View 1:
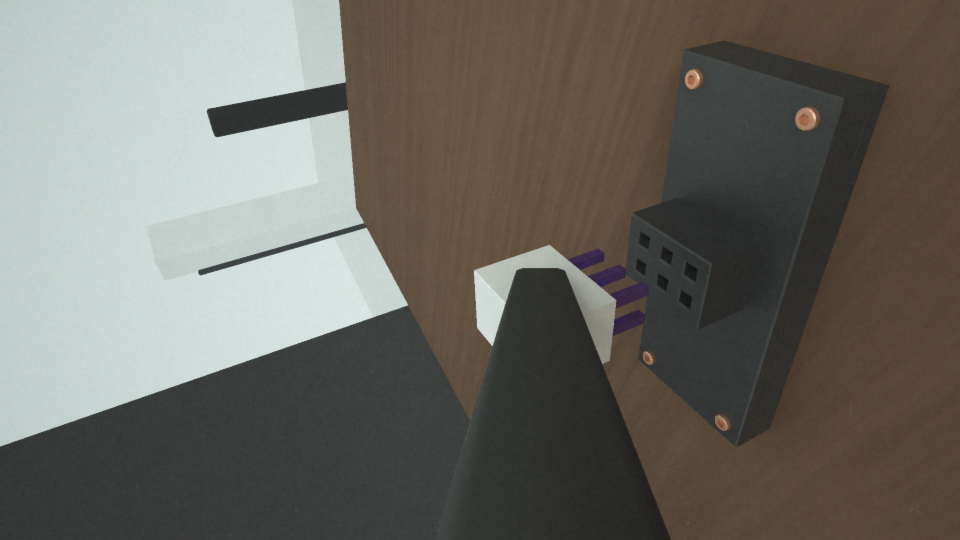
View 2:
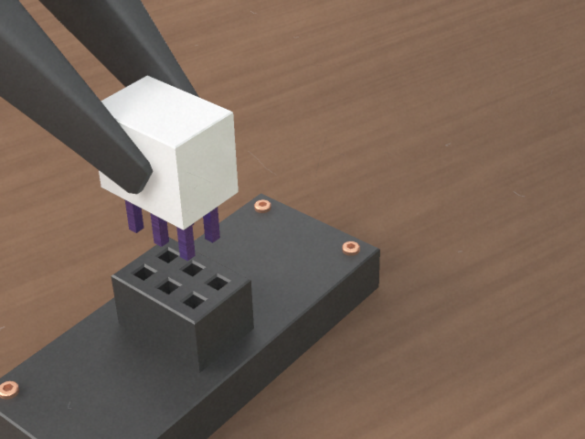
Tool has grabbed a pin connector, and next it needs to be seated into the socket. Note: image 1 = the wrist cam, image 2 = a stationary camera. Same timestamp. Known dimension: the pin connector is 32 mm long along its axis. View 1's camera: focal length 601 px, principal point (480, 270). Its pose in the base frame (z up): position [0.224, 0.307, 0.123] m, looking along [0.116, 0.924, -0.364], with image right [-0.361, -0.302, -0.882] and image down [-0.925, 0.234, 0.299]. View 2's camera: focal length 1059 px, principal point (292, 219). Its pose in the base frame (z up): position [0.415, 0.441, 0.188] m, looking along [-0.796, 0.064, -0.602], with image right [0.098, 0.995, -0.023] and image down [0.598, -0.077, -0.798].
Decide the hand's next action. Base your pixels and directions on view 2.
It's lined up and straight, so push it straight in.
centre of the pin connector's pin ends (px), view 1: (620, 284)
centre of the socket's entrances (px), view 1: (662, 269)
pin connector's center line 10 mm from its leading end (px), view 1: (586, 298)
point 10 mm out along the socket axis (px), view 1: (630, 282)
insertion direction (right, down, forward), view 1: [0.88, -0.30, 0.36]
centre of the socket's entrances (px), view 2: (180, 276)
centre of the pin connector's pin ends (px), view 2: (174, 233)
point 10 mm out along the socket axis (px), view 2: (176, 243)
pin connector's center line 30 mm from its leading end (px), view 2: (161, 119)
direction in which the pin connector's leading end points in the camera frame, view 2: [0.02, 0.80, 0.60]
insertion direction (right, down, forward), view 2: [0.02, 0.80, 0.60]
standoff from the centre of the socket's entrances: 13.0 mm
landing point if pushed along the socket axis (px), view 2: (179, 277)
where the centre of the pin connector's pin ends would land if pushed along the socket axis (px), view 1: (663, 268)
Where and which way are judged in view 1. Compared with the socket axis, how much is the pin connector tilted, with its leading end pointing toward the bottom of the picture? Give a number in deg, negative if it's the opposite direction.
0
